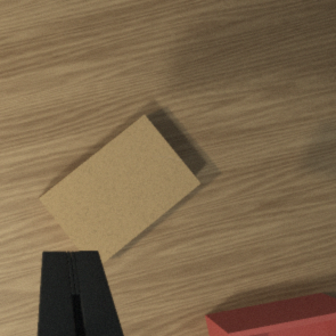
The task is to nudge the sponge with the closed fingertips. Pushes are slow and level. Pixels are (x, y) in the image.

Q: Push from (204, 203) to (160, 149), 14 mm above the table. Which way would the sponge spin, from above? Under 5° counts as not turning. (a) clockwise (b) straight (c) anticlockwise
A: c
